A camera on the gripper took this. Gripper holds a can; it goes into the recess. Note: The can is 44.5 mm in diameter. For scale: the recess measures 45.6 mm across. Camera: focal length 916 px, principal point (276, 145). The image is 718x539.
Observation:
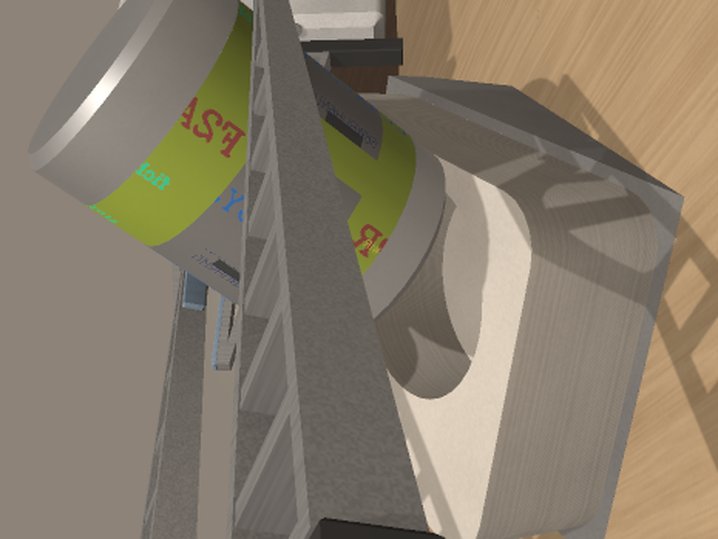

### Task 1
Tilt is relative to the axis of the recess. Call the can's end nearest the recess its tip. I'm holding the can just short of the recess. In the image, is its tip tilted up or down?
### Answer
Down
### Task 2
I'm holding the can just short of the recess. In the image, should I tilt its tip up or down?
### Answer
Up
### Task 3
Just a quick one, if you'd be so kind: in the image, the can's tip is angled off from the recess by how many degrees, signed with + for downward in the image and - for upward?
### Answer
+34°
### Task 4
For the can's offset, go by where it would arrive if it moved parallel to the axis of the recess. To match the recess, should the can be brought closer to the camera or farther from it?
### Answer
Farther
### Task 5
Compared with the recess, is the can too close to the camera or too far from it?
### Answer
Too close
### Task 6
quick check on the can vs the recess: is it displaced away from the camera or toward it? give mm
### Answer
toward the camera, 9 mm
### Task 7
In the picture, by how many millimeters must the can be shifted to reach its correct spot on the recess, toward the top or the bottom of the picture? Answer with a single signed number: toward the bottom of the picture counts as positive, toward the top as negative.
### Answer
+8 mm
